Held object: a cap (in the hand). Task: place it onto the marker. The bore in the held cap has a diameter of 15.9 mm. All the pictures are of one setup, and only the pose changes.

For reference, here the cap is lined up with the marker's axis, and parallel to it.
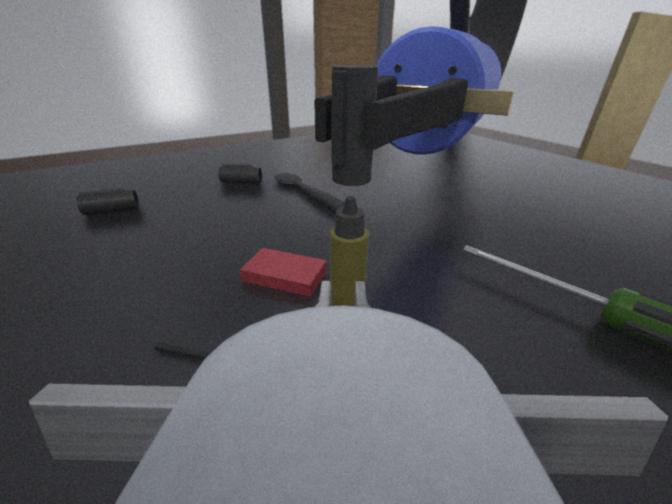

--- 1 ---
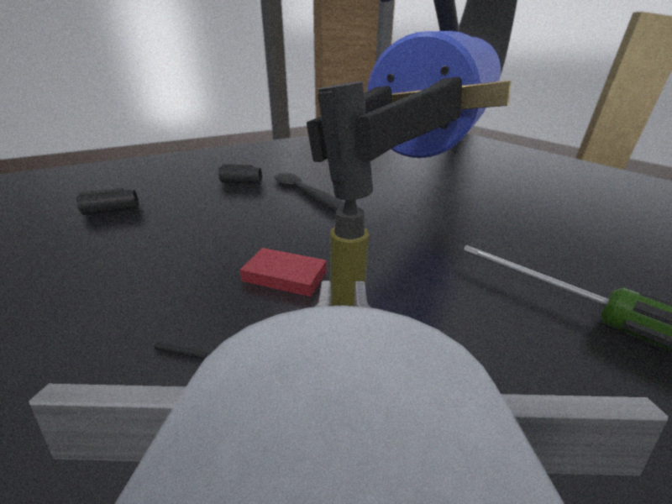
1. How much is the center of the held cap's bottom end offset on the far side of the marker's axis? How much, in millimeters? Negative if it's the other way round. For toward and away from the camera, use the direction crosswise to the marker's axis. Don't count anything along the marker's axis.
-1.8
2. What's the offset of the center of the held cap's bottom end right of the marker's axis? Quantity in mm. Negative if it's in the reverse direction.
1.4
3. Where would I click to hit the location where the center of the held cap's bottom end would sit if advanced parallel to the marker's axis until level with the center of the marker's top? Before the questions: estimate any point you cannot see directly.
(353, 199)
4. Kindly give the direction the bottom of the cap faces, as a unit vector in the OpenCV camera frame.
[0.15, 0.86, 0.48]
